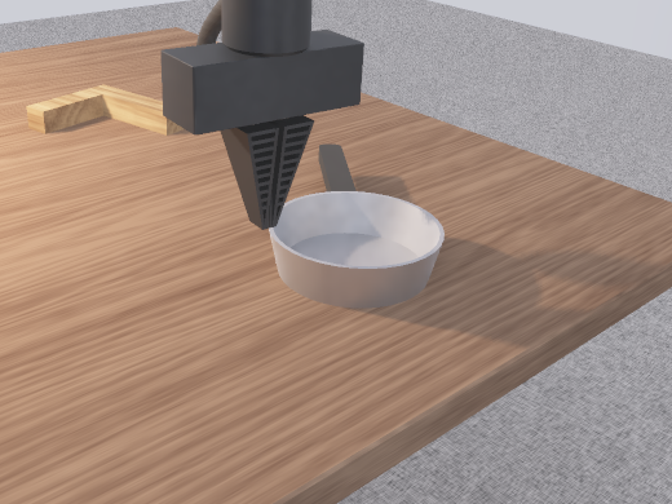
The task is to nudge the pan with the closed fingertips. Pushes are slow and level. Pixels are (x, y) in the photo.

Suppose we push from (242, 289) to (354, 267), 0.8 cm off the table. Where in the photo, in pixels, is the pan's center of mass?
(352, 248)

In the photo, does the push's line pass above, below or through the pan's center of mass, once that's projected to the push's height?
Below it

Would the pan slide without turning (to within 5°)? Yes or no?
No
